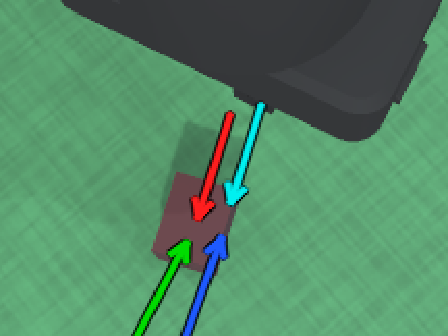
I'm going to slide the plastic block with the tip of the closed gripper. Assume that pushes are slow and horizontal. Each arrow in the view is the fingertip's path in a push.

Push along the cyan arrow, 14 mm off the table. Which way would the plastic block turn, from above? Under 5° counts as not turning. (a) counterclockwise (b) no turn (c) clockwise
c
